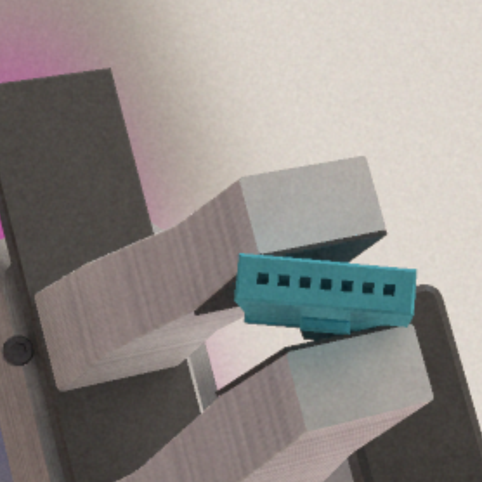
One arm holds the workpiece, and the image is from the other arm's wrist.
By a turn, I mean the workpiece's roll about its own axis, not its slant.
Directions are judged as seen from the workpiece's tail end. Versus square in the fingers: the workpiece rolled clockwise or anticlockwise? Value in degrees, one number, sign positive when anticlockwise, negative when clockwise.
20
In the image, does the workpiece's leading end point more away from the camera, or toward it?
Toward
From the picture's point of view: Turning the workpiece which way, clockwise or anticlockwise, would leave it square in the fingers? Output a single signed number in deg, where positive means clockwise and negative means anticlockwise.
-20
